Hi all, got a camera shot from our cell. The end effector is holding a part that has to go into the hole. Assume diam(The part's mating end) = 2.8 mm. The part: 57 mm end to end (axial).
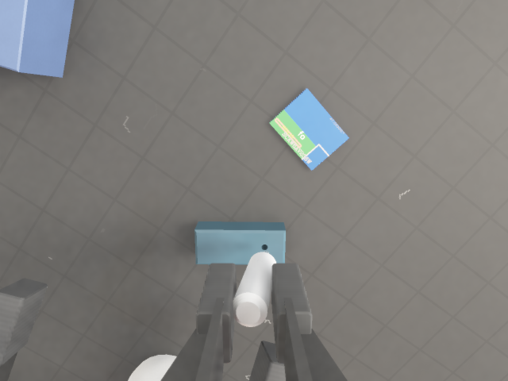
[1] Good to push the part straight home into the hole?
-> Not yet. Tilt the part's tail end 7.7 degrees right and 5.8 degrees to the far side, pivoting on its leading end. Shift the part 1.1 mm left and 1.6 mm to the far side. Then guide it straight in.
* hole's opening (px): [264, 247]
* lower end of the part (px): [267, 250]
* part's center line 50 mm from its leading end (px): [251, 301]
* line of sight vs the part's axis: 20.5 degrees
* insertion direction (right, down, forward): [0.00, -0.25, 0.97]
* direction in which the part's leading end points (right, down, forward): [0.14, -0.16, 0.98]
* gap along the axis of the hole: 7.5 mm
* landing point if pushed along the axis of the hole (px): [266, 244]
